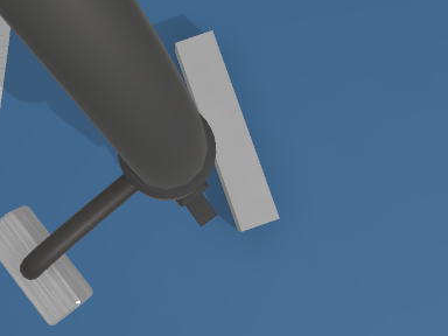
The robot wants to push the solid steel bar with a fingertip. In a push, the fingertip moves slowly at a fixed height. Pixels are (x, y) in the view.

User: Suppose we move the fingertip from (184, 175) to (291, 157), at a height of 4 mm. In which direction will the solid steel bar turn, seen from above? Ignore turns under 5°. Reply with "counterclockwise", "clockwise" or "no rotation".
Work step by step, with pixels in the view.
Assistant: In the view, it goes mostly right.
The center of mass is at (225, 132).
The push's line passes below the center of mass.
Pushing right, below the center of mass, turns it counterclockwise.
Answer: counterclockwise
